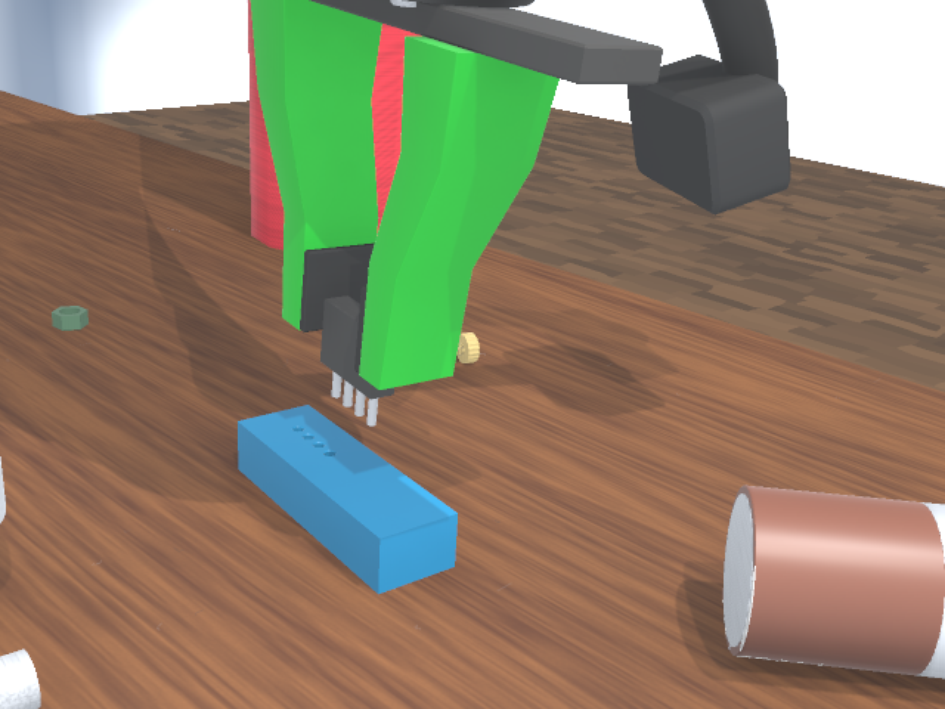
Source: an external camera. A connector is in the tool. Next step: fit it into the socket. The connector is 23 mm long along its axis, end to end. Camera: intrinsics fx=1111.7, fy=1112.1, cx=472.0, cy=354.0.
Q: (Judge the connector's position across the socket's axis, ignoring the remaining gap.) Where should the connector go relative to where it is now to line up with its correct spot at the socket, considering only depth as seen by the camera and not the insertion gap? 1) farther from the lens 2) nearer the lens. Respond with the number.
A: 1
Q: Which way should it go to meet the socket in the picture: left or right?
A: Left
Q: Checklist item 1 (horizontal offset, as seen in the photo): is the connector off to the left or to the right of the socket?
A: Right
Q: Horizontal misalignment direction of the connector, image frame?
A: right
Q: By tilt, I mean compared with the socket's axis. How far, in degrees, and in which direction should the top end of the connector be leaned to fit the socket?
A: 3.5° to the left
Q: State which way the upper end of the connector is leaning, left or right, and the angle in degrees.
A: Right, 3.5 degrees
